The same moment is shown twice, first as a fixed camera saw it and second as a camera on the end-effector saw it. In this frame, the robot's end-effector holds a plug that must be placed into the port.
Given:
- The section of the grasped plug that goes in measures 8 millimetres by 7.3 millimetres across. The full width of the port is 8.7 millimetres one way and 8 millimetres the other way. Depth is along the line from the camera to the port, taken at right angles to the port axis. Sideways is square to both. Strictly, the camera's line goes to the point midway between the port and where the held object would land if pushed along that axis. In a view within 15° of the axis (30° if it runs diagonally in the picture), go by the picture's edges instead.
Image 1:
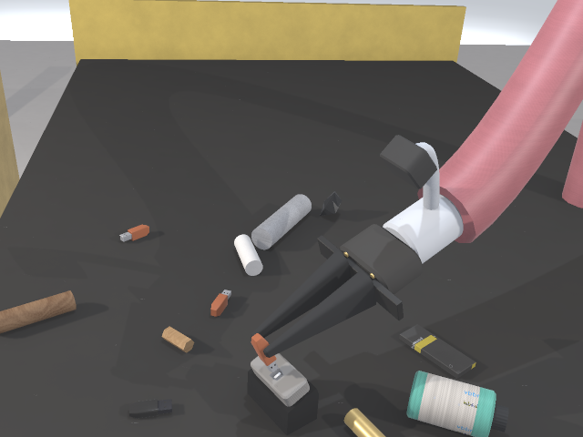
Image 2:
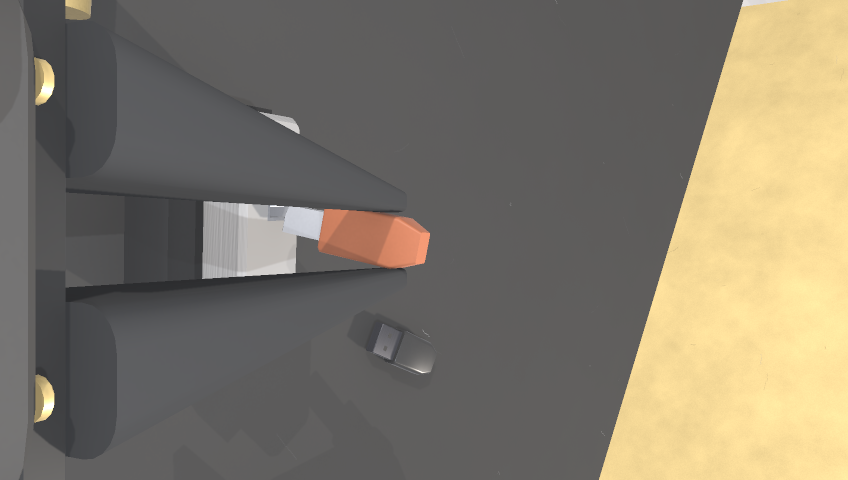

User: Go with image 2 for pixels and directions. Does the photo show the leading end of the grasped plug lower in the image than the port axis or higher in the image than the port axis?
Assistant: lower

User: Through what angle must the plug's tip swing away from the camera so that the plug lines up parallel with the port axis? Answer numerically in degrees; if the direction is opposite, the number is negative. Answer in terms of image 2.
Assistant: 1
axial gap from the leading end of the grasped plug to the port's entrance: 0.0047 m
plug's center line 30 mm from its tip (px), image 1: [260, 344]

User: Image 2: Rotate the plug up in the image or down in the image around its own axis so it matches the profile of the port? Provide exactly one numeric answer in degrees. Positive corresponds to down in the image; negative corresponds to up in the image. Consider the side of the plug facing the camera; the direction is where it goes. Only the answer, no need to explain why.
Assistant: 3
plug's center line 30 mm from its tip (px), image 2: [390, 240]
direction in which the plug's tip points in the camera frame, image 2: [-0.91, -0.20, 0.37]
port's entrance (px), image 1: [277, 374]
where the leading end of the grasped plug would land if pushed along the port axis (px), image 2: [278, 217]
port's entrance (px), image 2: [279, 202]

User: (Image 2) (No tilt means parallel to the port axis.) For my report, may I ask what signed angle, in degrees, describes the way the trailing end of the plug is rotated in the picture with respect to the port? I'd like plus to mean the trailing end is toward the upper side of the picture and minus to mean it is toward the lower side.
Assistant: -7°

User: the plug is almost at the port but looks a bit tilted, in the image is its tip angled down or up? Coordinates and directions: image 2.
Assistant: its tip is angled up.
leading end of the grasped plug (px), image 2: [292, 218]
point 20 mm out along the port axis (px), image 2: [342, 206]
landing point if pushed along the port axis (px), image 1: [274, 371]
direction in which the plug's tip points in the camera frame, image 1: [0.33, 0.77, 0.55]
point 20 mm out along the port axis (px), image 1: [270, 360]

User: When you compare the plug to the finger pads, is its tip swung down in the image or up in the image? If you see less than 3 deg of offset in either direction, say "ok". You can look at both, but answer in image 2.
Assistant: up
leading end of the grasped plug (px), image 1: [273, 368]
